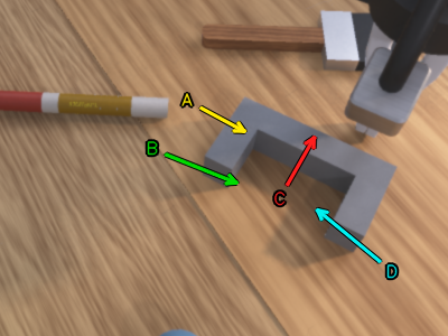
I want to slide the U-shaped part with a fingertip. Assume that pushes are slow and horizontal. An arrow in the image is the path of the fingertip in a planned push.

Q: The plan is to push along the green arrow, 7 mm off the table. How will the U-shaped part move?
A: It slides, and turns counterclockwise by about 10° (seen from above).
